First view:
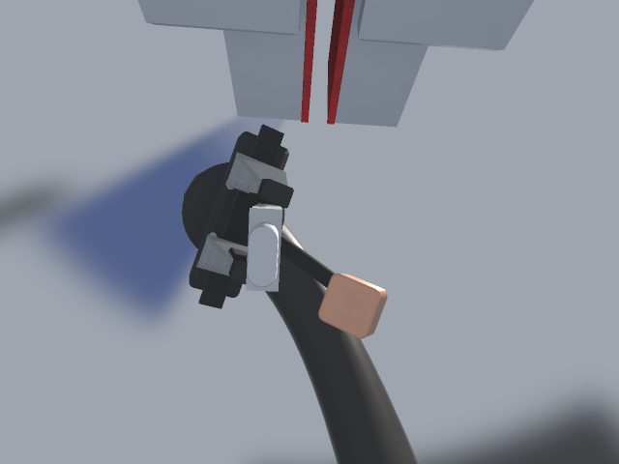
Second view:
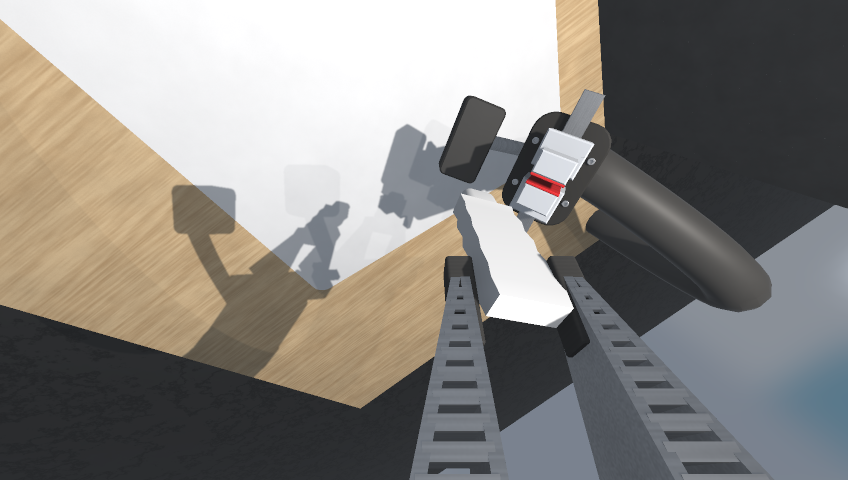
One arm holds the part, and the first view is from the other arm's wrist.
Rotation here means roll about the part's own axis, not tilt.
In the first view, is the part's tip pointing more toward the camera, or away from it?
toward
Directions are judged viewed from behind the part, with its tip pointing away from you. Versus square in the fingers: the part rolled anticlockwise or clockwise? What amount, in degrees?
clockwise, 17°
